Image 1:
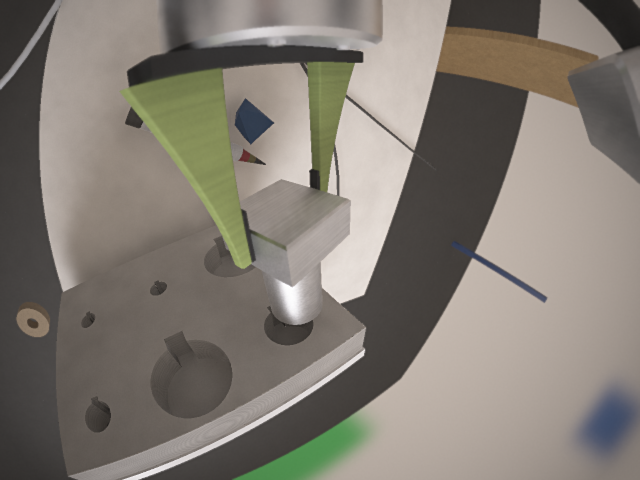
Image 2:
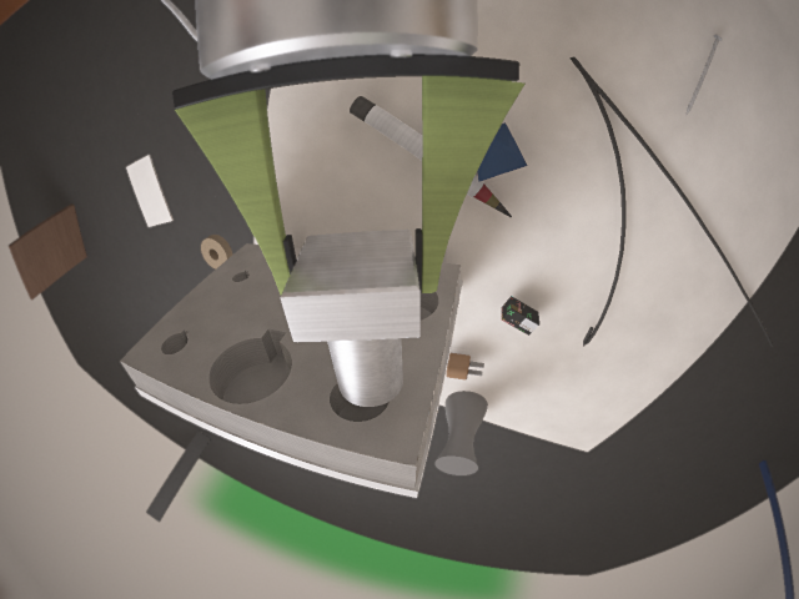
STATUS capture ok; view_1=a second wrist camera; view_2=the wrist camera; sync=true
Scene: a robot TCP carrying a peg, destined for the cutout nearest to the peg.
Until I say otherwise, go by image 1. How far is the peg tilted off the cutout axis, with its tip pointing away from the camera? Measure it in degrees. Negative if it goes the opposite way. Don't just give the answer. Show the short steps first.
Tip at (296, 304)
50 mm back along its center line: (287, 237)
If it were straight, that would be at (289, 236)
The difference has a component of 0.7 px nearer to the camera
At about 1.22 px/mm, that's 0.7 / 1.22 = 0.6 mm
Its rear end leans asin(0.6 / 50) = 1° that way, so its tip points further from the camera
Answer: 1
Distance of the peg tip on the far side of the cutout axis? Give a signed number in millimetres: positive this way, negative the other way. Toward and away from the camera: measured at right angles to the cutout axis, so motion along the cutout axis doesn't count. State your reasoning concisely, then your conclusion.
Image 1: tip at (296, 304), cutout at (288, 324)
Image 2: tip at (370, 381), cutout at (359, 396)
Let g be the gap along the axis, d the offset away from image 1's camera, and s the offset to the right in image 1
s ≈ 6.8 mm
In image 1 it looks 11.0 mm out along the axis: 0.59 g + 0.8 d - 0.03 s = 11.0
In image 2 it looks 6.5 mm across the axis (right is positive): 0.8 d + 0.6 s = 6.5
Solving: g = 14.9 mm, d = 3.0 mm
Answer: 3.0
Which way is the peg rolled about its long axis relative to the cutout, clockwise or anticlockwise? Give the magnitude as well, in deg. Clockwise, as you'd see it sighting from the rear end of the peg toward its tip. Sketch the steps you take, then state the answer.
Across its tip, its midline runs from (280, 320) to (311, 290)
Matched to the cutout, that would run from (276, 316) to (316, 293)
So it's rolled about 16° anticlockwise
Answer: Anticlockwise, 16°
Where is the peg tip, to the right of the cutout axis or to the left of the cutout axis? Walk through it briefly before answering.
Tip at (296, 304), cutout at (288, 324)
Gap along the axis ≈ 14.6 mm
Pushed straight in, it lands at (298, 319)
Its miss has a component of 10.7 px to the right
Scale that way ≈ 1.58 px/mm
Offset = 10.7 / 1.58 = 6.8 mm
Answer: Right
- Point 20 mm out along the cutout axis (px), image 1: (284, 304)
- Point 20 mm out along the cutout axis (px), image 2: (355, 371)
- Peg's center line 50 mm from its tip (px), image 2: (358, 296)
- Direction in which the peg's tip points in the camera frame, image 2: [0.04, 0.82, 0.57]
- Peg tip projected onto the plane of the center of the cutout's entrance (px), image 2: (373, 400)
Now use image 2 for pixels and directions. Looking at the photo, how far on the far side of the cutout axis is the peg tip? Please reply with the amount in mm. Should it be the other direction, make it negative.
-3.4
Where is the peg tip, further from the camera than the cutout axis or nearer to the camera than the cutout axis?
Nearer
